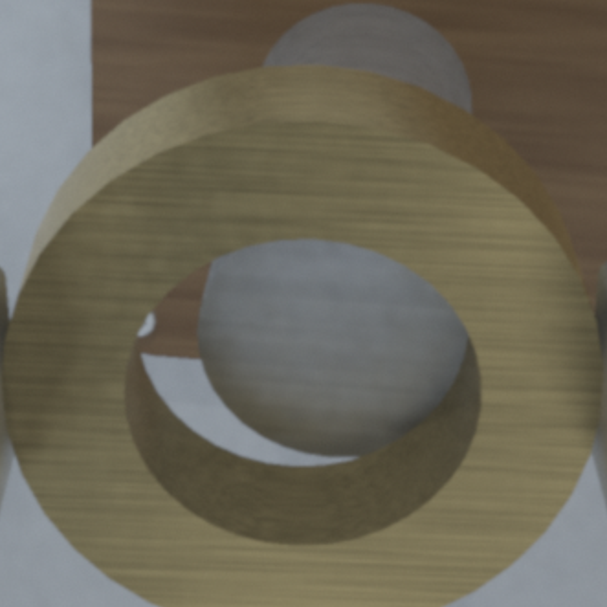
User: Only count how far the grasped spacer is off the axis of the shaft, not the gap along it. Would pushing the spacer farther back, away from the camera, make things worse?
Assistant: No
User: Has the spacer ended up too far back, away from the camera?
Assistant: No
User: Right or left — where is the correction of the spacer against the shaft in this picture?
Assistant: Right
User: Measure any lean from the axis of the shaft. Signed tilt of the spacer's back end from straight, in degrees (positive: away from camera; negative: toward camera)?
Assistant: -2°
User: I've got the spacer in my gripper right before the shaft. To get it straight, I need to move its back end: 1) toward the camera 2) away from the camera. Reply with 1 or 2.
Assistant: 2
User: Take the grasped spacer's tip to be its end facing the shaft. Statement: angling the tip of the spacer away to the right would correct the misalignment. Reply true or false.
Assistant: true
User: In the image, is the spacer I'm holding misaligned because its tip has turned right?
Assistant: No
